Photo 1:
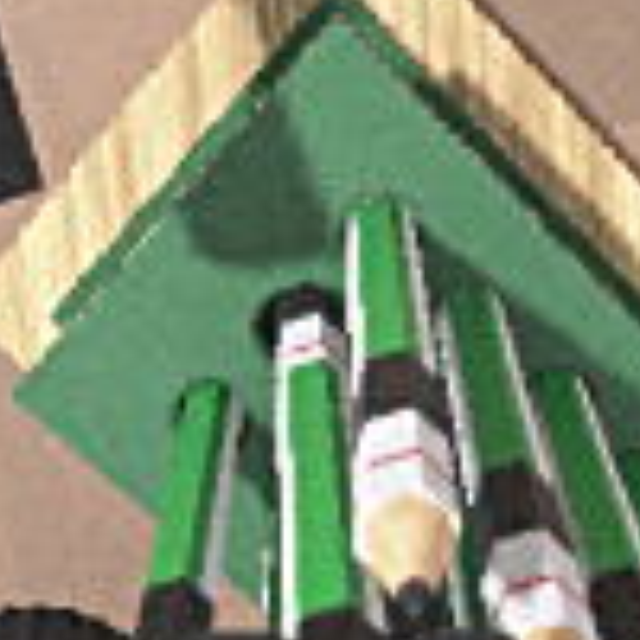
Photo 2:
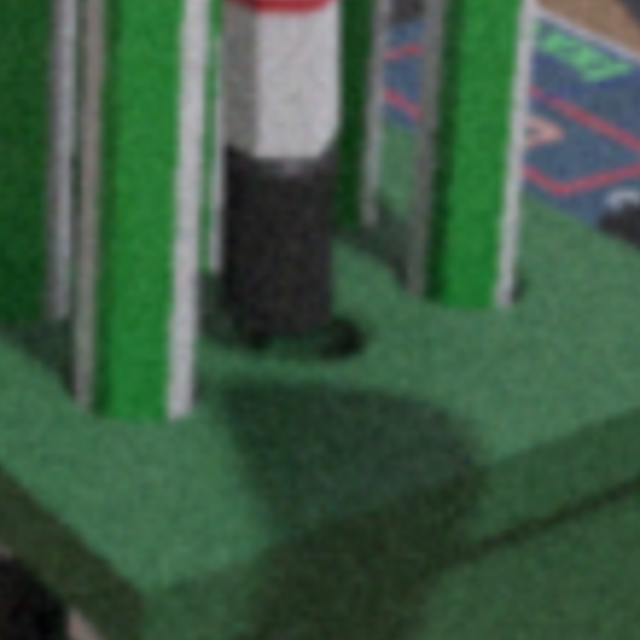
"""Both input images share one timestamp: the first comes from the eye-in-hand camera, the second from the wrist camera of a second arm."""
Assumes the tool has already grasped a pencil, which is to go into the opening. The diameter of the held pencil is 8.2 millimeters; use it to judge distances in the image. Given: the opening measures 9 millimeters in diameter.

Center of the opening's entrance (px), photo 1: (293, 330)
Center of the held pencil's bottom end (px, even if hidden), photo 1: (308, 314)
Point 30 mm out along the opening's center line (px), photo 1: (288, 409)
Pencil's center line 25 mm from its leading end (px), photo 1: (313, 377)
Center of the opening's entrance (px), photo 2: (303, 326)
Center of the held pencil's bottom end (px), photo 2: (275, 316)
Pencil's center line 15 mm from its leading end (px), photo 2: (278, 126)
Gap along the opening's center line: 1.8 mm
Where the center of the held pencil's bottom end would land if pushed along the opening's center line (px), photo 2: (274, 338)
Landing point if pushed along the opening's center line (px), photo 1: (308, 310)

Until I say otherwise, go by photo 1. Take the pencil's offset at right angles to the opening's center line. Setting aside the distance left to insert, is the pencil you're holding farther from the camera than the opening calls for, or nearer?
Nearer

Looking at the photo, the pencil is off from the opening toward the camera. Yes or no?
Yes

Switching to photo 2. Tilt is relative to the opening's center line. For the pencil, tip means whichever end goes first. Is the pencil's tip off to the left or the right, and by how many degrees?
The right, 2°

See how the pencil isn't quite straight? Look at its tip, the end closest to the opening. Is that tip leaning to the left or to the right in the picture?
Right

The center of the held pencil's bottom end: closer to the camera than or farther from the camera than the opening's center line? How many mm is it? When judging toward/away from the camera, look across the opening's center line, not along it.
2.3 mm closer
